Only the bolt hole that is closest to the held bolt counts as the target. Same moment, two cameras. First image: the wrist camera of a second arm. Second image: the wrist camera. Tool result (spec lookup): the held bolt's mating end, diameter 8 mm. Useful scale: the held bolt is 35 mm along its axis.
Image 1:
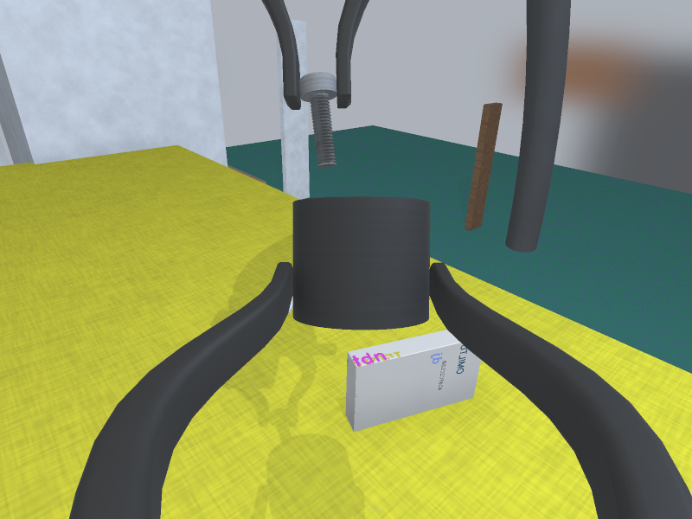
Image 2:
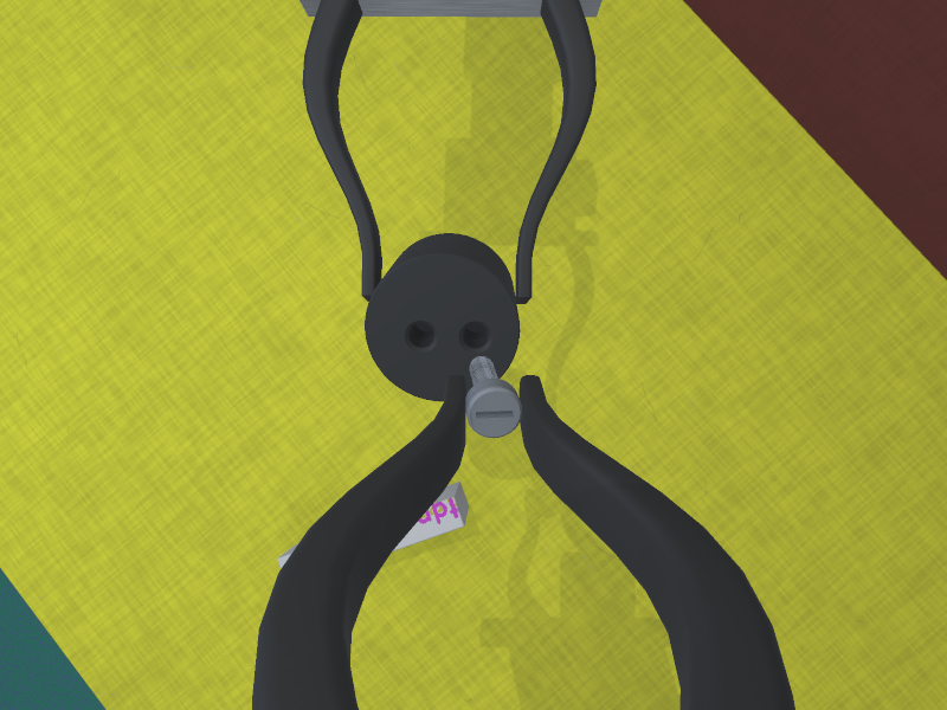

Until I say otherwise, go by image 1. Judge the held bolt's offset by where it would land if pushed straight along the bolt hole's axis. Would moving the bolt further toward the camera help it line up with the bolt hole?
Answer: Yes

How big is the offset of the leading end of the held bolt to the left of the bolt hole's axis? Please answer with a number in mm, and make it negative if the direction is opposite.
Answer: +2.0

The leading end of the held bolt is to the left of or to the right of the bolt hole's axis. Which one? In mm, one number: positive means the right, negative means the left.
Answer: -2.0

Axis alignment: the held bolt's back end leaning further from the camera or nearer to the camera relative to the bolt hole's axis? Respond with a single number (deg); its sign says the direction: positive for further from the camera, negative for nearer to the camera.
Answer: +1

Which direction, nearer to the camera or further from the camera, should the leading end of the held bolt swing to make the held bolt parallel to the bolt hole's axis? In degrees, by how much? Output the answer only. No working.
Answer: 1° further
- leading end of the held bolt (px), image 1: [327, 165]
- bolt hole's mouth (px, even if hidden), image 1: [331, 202]
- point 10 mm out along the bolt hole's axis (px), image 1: [332, 177]
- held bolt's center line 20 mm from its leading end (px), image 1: [321, 116]
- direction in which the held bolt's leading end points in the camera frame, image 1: [0.11, 0.99, 0.05]
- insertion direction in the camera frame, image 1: [0.00, 1.00, 0.05]
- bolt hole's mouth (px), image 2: [475, 337]
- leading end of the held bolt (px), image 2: [481, 366]
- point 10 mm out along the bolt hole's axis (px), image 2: [475, 346]
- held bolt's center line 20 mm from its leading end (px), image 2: [488, 391]
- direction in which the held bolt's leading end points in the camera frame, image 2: [-0.09, -0.35, 0.93]
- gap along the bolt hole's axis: 15.4 mm
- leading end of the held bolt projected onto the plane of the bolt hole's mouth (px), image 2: [481, 351]
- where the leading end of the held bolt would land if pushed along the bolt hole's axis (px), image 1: [327, 203]
